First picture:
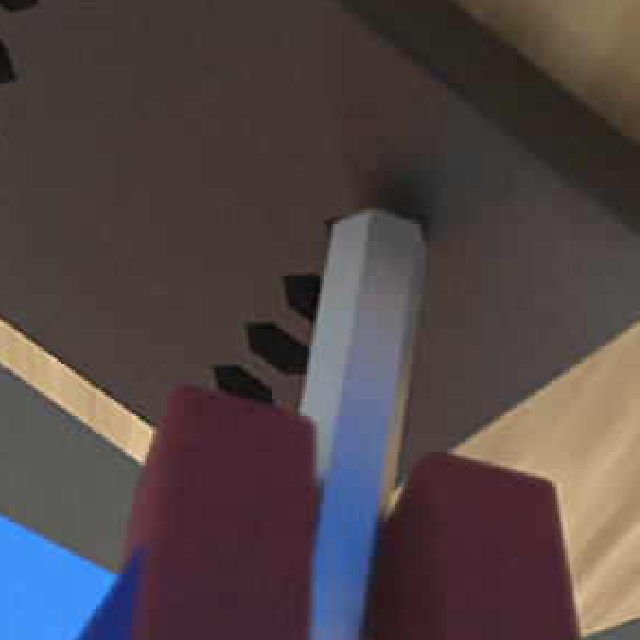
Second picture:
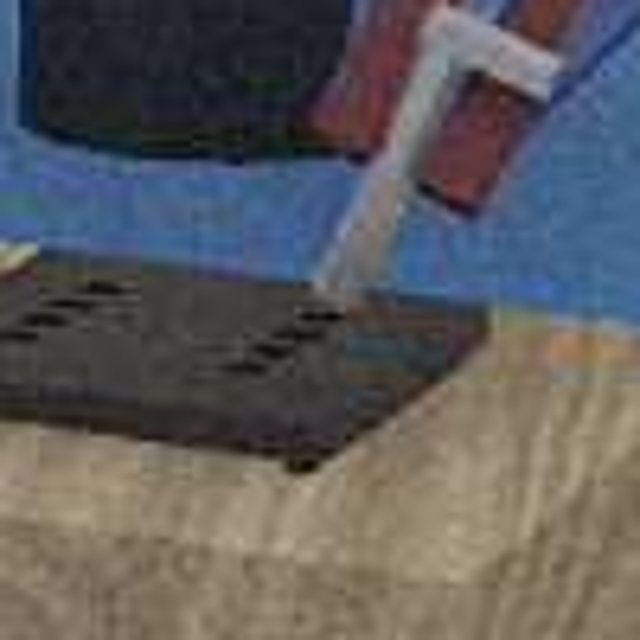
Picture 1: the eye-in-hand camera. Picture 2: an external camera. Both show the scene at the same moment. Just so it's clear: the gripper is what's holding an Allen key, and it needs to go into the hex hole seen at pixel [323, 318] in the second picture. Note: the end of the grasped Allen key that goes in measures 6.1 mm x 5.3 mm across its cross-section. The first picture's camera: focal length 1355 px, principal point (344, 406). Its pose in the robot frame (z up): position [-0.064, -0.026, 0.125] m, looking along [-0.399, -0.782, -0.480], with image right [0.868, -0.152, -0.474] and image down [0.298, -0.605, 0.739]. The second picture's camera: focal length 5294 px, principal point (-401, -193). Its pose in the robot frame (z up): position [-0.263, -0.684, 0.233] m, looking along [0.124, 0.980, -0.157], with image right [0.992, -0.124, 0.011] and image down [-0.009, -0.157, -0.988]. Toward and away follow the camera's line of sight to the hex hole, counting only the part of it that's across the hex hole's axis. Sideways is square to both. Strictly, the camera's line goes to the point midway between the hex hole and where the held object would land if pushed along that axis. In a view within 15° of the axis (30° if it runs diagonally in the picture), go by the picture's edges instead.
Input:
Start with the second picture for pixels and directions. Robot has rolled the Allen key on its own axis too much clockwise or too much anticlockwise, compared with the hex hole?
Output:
anticlockwise
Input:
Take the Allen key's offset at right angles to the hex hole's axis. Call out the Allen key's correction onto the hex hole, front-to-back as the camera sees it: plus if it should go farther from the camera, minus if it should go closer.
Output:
-3.9 mm
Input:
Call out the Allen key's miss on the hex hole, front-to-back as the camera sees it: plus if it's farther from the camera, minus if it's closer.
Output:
+3.9 mm
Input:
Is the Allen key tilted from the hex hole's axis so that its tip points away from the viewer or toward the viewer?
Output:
Away
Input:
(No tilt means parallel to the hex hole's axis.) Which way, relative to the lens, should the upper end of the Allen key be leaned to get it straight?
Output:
Away from the lens
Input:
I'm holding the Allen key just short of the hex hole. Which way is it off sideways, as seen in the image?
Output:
Right.
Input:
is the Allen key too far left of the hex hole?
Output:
no
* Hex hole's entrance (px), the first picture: (366, 250)
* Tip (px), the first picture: (381, 232)
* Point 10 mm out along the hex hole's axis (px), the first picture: (289, 362)
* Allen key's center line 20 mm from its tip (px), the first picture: (332, 540)
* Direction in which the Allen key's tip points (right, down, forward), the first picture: [0.15, -0.90, 0.41]
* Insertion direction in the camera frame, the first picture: [0.47, -0.74, 0.48]
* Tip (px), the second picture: (334, 301)
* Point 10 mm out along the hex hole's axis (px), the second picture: (326, 236)
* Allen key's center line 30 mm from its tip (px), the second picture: (431, 82)
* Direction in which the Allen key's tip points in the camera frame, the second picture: [-0.34, 0.89, 0.31]
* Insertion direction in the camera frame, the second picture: [-0.01, 0.99, 0.16]
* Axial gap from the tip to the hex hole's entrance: 1.1 mm
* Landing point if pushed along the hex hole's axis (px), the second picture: (334, 310)
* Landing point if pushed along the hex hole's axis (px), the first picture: (390, 220)
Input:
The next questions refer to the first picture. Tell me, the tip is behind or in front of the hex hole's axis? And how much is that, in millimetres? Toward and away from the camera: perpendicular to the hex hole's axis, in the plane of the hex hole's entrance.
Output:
In front, 4.1 mm
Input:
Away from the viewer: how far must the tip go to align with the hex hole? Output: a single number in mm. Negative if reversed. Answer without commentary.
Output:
4.1
